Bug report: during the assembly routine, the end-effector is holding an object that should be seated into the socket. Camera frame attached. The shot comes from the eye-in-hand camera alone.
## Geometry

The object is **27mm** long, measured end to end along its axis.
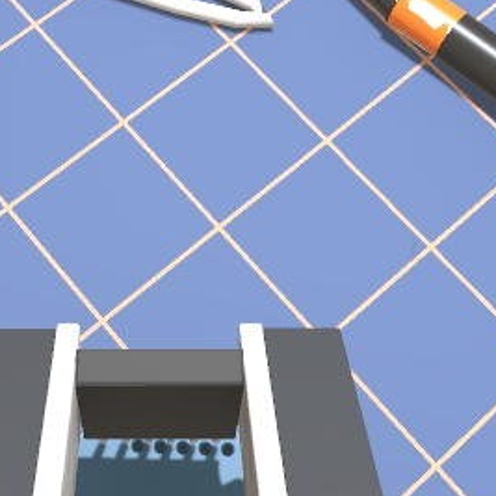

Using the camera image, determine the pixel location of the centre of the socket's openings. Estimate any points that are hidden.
[194, 448]
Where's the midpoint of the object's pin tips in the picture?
[159, 438]
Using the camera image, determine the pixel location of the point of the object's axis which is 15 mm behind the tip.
[159, 401]
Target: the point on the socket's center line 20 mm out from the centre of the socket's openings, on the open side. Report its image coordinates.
[205, 399]
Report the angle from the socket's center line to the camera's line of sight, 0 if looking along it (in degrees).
14°
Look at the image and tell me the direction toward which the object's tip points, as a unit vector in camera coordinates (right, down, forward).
[0.00, 0.54, 0.84]
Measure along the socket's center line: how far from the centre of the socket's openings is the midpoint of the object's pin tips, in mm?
Can't tell exactly from nearly end-on: about 0 to 6 mm. A look from the side would help.
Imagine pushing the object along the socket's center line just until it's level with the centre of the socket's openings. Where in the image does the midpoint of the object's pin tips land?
[159, 442]
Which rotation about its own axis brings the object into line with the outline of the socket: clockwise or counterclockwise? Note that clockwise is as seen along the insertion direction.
clockwise
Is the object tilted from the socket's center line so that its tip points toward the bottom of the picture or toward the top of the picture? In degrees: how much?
0°
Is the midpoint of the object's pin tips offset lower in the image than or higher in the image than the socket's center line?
higher
